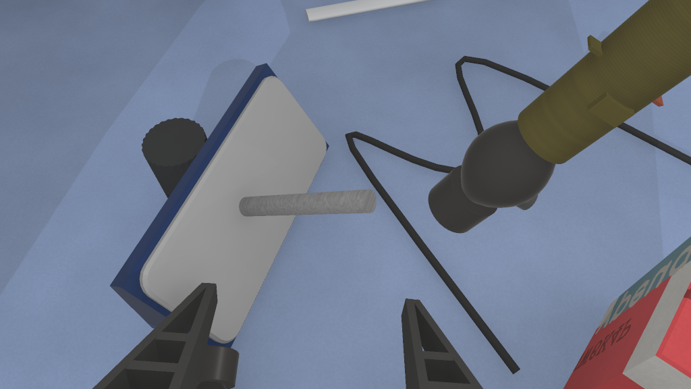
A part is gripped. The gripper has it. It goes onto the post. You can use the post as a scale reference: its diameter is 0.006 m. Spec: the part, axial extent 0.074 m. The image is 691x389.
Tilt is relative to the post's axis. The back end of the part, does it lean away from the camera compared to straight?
No
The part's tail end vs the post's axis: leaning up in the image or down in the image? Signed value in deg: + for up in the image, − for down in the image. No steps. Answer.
26.7
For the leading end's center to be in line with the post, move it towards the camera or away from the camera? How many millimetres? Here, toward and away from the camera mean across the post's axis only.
towards, 3.0 mm
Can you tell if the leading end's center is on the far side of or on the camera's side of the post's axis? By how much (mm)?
far side, 3.0 mm
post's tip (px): (370, 201)
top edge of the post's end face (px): (369, 189)
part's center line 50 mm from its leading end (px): (642, 58)
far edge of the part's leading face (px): (469, 203)
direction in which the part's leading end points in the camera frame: [-0.43, 0.48, 0.76]
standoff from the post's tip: 20.4 mm
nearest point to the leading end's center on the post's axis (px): (444, 197)
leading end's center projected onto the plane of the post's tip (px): (377, 210)
